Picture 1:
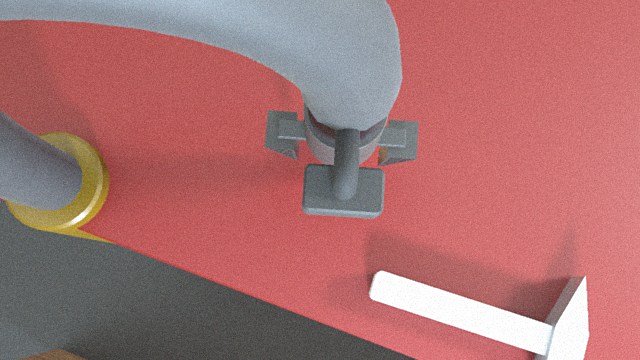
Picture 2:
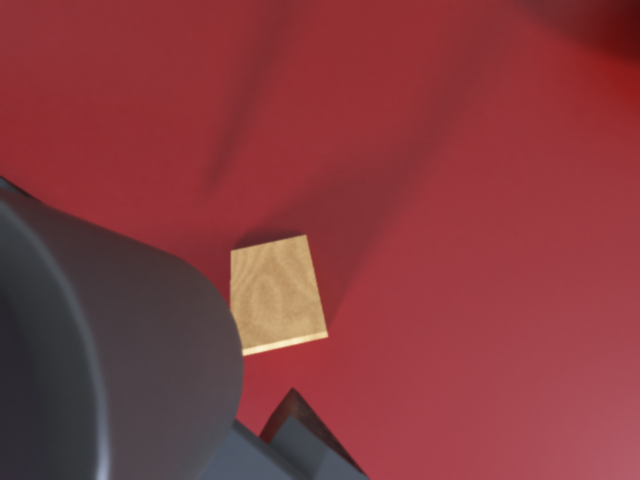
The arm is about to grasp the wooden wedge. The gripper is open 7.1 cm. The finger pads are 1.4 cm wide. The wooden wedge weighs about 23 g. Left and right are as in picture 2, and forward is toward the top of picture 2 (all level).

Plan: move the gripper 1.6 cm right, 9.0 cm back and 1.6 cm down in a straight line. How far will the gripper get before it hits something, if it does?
All the way
